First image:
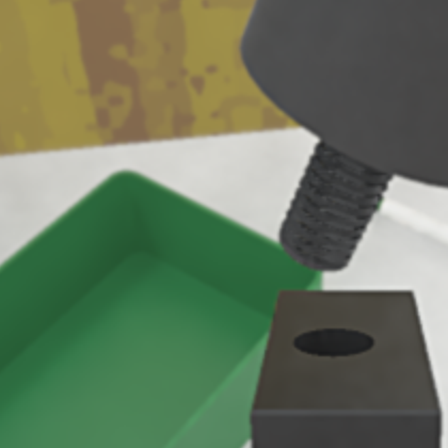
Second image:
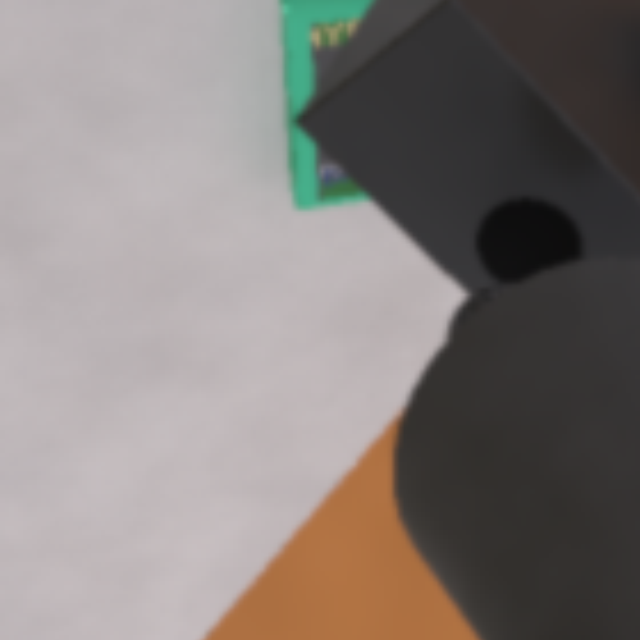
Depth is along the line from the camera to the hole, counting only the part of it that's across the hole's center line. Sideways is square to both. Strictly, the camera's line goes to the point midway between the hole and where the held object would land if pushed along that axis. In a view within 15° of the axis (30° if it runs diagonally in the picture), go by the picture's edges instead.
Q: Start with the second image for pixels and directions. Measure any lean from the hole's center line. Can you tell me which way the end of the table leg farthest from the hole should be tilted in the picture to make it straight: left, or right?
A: Left
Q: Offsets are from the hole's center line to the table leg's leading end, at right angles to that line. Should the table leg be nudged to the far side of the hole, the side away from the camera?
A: No
